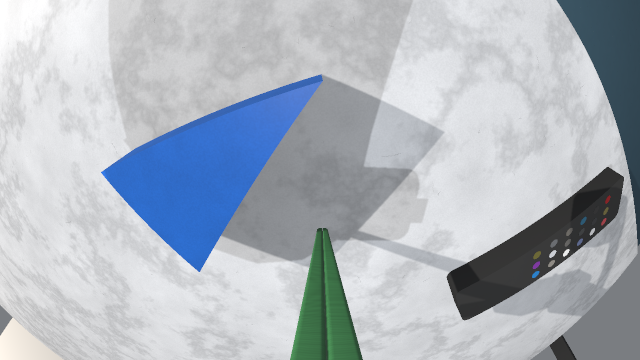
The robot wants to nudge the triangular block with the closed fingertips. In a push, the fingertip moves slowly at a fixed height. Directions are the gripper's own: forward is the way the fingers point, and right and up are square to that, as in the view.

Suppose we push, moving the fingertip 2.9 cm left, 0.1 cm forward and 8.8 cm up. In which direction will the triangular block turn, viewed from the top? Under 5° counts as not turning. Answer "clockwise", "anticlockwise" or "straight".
anticlockwise

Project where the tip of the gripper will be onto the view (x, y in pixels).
(257, 38)

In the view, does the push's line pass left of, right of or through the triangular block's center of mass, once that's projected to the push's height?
Right of it
